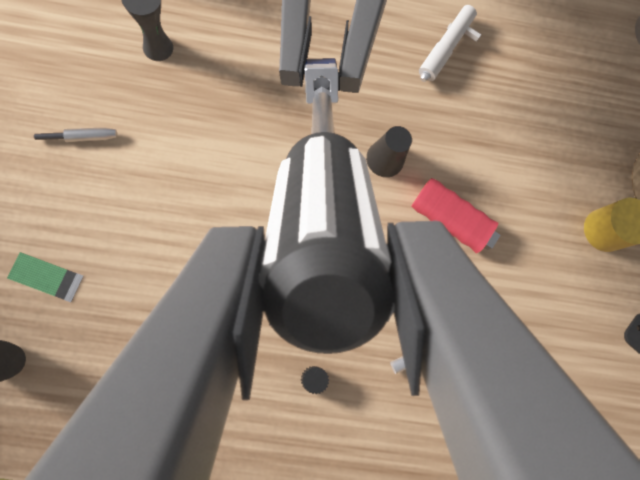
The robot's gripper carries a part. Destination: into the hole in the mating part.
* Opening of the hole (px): x=321, y=86
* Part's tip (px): x=322, y=95
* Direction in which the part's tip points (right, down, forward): [0.00, -0.45, 0.89]
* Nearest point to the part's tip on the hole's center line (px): x=322, y=95
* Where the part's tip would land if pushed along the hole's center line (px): x=321, y=86
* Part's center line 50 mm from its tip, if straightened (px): x=323, y=134

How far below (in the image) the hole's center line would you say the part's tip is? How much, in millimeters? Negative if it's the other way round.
0.0

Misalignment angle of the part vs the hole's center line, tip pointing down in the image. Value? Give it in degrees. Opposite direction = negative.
0
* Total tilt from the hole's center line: 0 deg
